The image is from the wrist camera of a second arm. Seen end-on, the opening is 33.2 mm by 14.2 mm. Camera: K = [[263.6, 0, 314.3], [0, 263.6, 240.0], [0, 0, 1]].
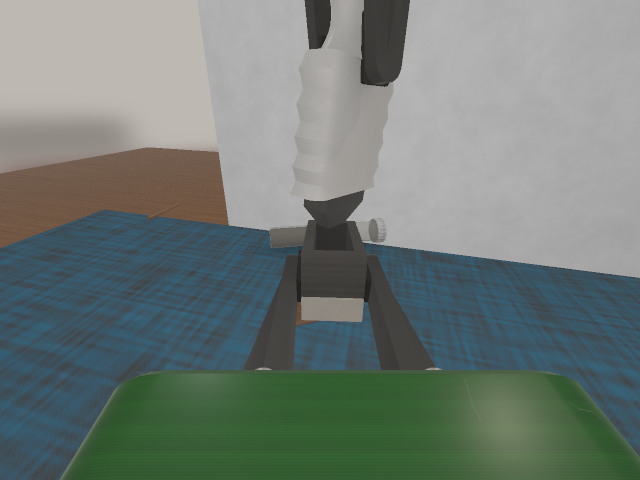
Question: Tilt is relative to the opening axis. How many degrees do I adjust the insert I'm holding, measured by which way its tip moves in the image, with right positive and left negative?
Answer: 6°

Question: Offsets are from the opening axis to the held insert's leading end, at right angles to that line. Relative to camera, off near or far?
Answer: Far

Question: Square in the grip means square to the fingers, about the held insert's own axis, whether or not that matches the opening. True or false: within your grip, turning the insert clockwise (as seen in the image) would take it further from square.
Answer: False

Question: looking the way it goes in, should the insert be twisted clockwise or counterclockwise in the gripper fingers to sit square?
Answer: clockwise

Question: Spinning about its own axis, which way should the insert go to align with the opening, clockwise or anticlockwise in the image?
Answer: It should go anticlockwise.

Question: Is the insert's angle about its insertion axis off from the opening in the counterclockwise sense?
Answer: No.

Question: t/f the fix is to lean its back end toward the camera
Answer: false
